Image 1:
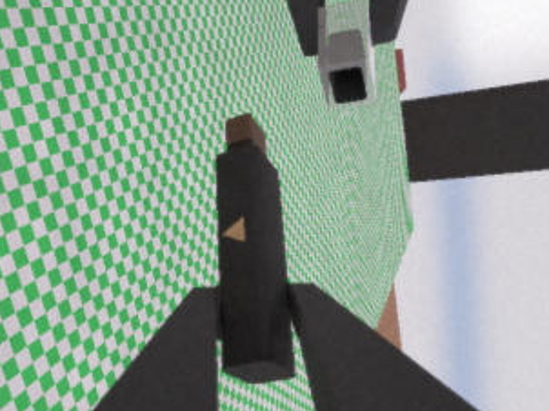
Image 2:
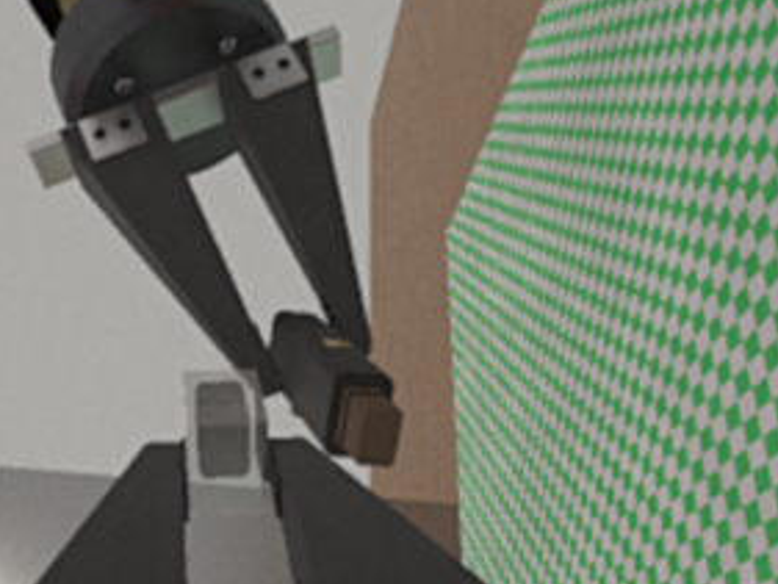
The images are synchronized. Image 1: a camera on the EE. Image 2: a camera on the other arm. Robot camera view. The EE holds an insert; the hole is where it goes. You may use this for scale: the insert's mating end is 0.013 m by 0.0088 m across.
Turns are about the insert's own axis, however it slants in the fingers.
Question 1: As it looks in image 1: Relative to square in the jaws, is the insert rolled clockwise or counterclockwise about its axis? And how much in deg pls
27 degrees counterclockwise
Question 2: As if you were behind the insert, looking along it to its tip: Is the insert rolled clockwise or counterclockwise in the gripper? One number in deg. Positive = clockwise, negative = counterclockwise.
-27
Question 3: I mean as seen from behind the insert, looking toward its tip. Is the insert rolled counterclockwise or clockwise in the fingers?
counterclockwise
